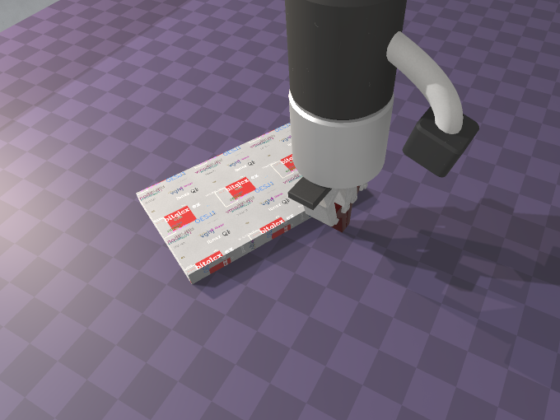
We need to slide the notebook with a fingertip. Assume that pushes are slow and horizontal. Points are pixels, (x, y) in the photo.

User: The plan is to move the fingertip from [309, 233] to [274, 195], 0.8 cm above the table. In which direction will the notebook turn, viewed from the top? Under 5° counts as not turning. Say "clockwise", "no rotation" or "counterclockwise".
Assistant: counterclockwise
